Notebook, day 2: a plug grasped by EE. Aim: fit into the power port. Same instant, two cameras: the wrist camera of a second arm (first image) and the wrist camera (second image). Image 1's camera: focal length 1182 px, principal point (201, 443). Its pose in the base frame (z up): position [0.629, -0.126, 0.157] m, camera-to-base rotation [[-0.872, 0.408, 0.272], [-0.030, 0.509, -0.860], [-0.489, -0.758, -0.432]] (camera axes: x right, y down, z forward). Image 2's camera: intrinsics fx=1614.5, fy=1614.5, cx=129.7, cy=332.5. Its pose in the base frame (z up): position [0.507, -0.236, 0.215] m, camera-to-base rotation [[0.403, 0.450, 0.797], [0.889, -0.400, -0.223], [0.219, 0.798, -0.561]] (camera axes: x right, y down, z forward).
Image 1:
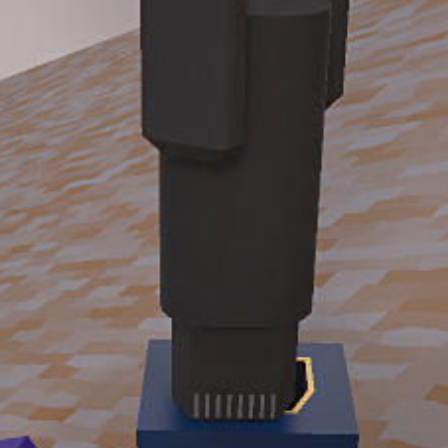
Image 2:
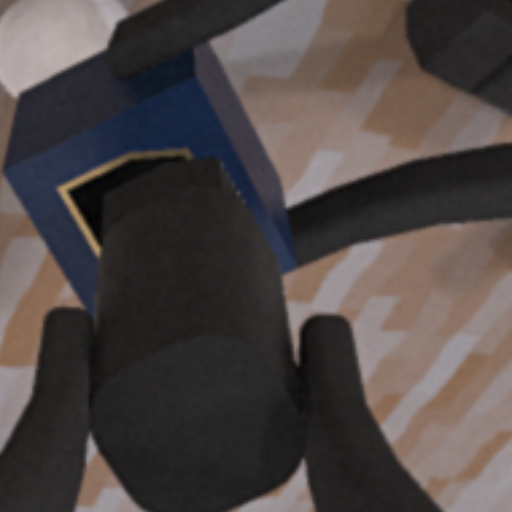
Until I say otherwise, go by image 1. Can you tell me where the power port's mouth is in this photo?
(246, 383)

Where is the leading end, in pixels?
(232, 394)

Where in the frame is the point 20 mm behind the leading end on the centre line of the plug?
(236, 257)

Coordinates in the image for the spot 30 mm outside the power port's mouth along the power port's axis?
(253, 175)

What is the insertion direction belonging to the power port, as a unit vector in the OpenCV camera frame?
[-0.01, 0.86, 0.51]

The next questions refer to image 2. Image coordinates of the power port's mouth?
(151, 220)

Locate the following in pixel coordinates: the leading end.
(187, 220)

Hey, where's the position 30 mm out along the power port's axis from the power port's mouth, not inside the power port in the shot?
(151, 329)

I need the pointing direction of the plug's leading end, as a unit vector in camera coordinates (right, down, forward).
[0.01, -0.47, 0.88]

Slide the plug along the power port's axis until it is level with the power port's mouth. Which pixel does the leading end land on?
(187, 218)

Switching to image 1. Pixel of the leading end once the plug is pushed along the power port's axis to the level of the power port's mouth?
(232, 397)

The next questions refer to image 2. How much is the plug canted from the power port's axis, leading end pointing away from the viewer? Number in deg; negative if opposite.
0

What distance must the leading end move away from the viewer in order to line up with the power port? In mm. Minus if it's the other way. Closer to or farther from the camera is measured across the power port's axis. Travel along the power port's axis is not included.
0.0

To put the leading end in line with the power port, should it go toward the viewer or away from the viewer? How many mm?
0.0 mm

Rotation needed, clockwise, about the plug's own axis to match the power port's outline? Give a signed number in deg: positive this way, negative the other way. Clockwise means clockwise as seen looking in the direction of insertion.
2
